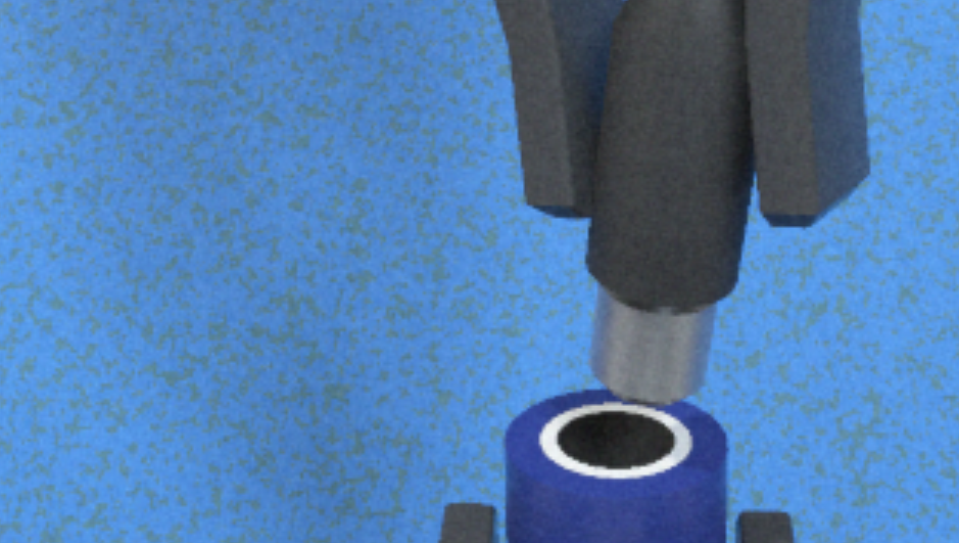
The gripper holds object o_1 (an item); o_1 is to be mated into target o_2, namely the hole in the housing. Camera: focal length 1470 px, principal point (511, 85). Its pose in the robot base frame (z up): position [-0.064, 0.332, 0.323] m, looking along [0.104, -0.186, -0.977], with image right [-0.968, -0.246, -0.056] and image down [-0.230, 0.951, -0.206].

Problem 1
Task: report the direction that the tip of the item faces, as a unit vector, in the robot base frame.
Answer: [-0.09, 0.83, -0.55]

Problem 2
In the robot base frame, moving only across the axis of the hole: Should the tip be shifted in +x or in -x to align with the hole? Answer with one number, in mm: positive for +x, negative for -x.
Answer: 3.3

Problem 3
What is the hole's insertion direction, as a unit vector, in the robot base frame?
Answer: [-0.21, 0.87, -0.45]

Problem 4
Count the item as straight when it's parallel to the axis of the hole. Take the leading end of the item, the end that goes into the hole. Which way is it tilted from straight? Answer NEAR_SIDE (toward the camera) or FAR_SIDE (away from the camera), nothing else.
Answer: FAR_SIDE

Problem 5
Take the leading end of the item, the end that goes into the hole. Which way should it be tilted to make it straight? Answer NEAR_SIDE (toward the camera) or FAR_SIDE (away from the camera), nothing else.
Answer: NEAR_SIDE

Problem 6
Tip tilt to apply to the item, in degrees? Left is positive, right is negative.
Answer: -6°

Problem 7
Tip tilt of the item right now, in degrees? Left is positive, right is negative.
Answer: +6°

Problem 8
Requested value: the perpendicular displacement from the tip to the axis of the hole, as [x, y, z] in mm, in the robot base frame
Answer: [3.3, -0.6, -2.7]

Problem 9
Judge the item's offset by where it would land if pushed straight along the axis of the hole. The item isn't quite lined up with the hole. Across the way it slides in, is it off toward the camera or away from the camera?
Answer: toward
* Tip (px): (645, 382)
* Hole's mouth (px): (615, 439)
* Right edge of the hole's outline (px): (675, 440)
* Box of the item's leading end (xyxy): [604, 360, 685, 406]
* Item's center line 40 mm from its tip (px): (694, 32)
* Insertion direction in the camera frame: [0.02, 0.97, 0.26]
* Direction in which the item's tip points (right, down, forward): [-0.09, 0.93, 0.37]
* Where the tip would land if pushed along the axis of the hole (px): (644, 453)
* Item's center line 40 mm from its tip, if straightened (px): (647, 17)
